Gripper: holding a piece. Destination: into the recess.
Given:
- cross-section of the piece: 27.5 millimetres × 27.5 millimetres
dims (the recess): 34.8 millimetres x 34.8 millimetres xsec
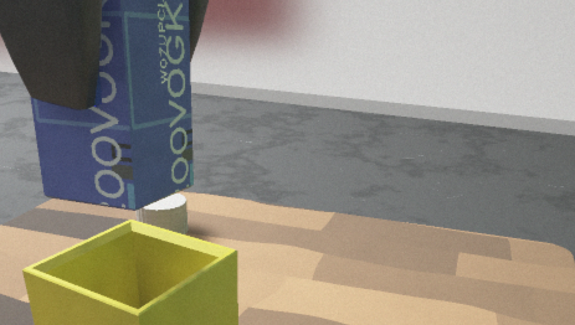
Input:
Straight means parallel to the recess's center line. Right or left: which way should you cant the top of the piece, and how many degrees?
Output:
Left, 2 degrees
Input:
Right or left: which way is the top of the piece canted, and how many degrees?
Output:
Right, 2 degrees
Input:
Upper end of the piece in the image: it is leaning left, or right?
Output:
right
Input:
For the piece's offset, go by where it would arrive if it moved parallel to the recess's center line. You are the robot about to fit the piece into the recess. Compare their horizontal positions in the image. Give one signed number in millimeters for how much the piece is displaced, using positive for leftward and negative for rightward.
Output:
+1.0 mm
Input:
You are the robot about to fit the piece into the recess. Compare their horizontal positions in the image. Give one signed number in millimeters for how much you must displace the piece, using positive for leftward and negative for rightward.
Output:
-1.0 mm
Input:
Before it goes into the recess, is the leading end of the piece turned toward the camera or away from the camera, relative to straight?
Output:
toward
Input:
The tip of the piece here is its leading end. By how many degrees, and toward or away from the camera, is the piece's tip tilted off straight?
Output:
5 degrees, toward the camera.
